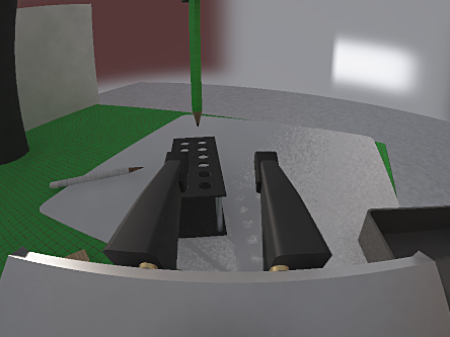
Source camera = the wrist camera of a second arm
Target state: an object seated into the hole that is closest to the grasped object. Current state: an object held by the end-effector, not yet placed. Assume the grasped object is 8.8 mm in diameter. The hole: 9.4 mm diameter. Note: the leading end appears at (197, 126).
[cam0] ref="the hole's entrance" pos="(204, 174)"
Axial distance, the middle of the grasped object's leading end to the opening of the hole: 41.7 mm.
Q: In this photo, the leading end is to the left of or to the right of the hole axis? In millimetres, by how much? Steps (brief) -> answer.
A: Leading end at (197, 126), hole at (204, 174)
Gap along the axis ≈ 41.7 mm
Pushed straight in, it lands at (200, 174)
Its miss has a component of 3.8 px to the left
Scale that way ≈ 1.21 px/mm
Offset = 3.8 / 1.21 = 3.1 mm
Final answer: Left, 3.1 mm
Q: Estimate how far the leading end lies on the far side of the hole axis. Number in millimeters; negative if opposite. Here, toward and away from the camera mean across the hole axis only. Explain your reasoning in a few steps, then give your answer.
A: Leading end at (197, 126), hole at (204, 174)
Gap along the axis ≈ 41.7 mm
Pushed straight in, it lands at (200, 174)
Its miss has a component of 0.6 px nearer to the camera
Scale that way ≈ 0.58 px/mm
Offset = 0.6 / 0.58 = 1.0 mm
Final answer: -1.0
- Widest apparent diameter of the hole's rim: 11 px
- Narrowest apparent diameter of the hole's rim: 5 px
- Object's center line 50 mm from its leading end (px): (195, 60)
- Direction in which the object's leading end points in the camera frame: [0.00, 0.89, 0.46]
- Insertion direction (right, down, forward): [0.00, 0.89, 0.46]
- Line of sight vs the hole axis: 62°
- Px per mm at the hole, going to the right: 1.2
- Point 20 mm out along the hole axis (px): (203, 152)
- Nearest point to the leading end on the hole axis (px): (202, 126)
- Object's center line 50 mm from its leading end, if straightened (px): (195, 60)
